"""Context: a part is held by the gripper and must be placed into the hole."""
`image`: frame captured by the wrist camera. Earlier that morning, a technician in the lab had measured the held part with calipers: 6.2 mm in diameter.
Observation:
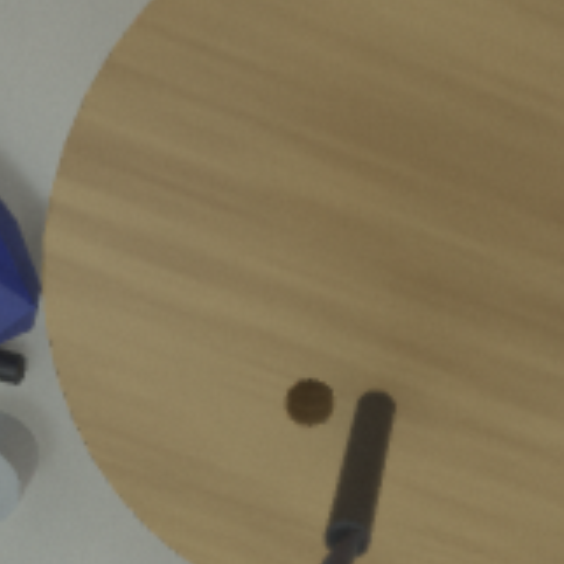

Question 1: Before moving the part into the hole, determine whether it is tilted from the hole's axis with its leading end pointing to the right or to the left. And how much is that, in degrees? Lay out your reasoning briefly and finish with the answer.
Leading end at (376, 406)
30 mm back along its center line: (352, 513)
If it were straight, that would be at (380, 490)
The difference has a component of 26.9 px to the left
At about 7.42 px/mm, that's 26.9 / 7.42 = 3.6 mm
Its tail end leans asin(3.6 / 30) = 7° that way, so its leading end points to the right
Final answer: 7° right
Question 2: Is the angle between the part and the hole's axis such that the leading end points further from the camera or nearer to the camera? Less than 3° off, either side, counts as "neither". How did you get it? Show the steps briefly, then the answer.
Leading end at (376, 406)
30 mm back along its center line: (352, 513)
If it were straight, that would be at (380, 490)
The difference has a component of 24.0 px further from the camera
At about 6.71 px/mm, that's 24.0 / 6.71 = 3.6 mm
Its tail end leans asin(3.6 / 30) = 7° that way, so its leading end points nearer to the camera
Final answer: Nearer
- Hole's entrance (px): (309, 403)
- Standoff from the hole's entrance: 0.6 mm
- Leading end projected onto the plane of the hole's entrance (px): (376, 404)
